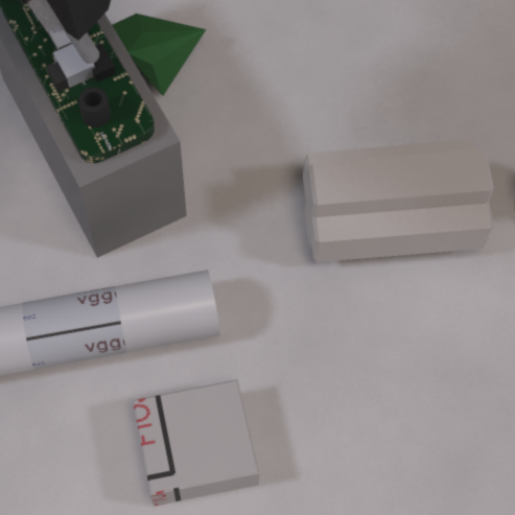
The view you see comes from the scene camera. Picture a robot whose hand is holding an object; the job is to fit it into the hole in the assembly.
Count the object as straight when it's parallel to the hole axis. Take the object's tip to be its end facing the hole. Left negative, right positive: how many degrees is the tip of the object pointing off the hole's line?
14°
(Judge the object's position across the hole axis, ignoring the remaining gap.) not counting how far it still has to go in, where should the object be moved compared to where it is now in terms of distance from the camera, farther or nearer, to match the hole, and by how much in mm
farther, 1.4 mm
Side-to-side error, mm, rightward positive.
2.0 mm
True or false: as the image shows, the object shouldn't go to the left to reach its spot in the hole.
False
